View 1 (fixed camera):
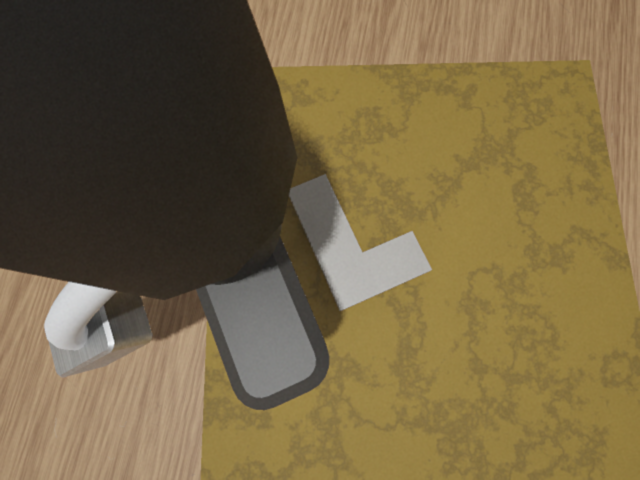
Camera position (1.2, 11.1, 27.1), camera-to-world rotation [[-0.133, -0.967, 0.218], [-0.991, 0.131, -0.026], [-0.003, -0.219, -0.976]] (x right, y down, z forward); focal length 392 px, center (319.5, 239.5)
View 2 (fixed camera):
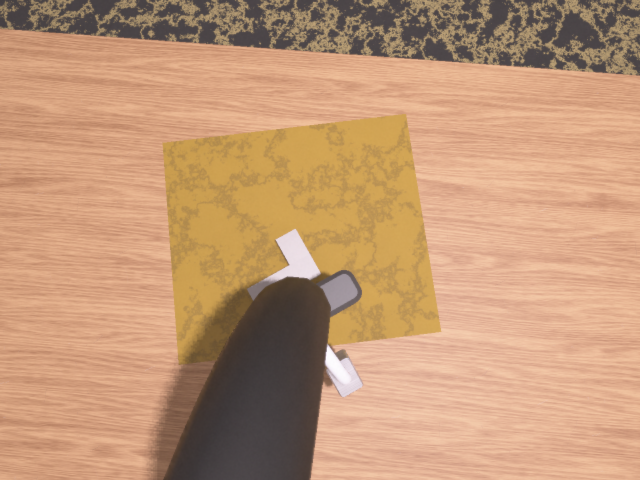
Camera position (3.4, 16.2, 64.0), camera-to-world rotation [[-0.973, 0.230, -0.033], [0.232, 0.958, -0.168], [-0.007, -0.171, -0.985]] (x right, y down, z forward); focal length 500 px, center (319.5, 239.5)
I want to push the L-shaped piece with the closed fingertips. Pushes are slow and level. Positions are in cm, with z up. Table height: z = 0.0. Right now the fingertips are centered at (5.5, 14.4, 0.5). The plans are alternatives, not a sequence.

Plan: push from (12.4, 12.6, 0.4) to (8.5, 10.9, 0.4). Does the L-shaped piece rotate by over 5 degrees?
Yes.

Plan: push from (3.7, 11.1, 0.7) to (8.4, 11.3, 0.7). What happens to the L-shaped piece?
It slides, and turns clockwise by about 5° (seen from above).

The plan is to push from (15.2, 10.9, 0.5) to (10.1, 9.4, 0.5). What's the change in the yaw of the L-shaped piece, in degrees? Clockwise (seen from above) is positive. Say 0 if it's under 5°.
0

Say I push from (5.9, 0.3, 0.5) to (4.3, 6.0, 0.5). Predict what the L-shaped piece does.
It slides, and turns clockwise by about 15° (seen from above).

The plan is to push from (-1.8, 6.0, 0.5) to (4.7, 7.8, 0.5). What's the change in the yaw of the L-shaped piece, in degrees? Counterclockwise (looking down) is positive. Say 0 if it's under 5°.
0

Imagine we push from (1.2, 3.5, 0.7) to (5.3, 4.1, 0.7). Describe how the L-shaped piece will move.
It slides, and turns counterclockwise by about 20° (seen from above).

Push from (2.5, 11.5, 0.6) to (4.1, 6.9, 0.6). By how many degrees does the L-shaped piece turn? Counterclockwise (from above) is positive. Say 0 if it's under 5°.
31

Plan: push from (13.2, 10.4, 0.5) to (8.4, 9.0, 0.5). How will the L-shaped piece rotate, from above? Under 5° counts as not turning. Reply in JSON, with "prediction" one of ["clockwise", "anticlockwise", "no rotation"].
{"prediction": "no rotation"}

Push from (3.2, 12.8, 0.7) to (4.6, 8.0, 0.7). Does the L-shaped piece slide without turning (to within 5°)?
No.
